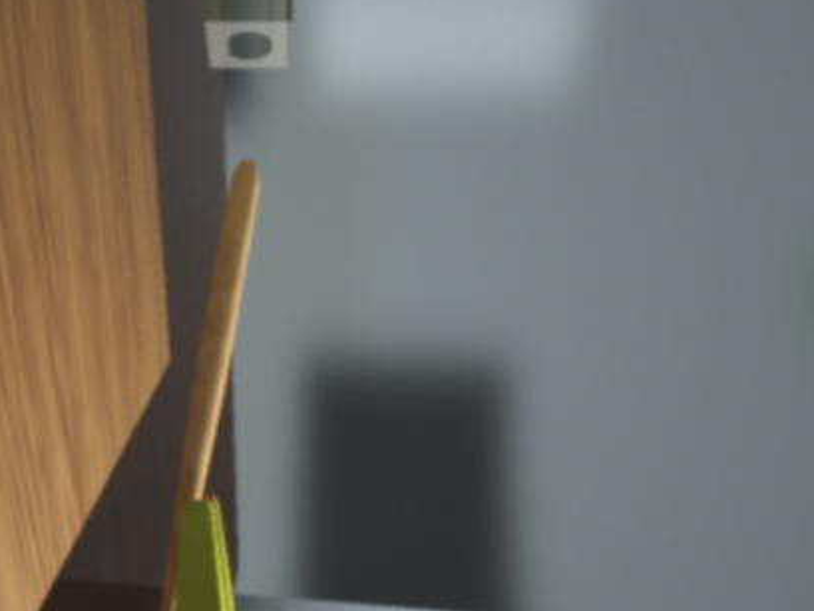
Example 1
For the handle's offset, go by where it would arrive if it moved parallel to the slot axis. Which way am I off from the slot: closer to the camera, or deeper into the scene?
Deeper into the scene.
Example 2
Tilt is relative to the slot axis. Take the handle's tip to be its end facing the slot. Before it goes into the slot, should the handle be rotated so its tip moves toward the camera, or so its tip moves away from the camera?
It should be rotated so its tip moves toward the camera.
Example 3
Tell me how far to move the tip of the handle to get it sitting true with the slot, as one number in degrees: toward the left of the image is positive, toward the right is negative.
10°
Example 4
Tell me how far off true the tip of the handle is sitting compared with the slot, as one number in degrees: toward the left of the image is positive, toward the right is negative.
-10°
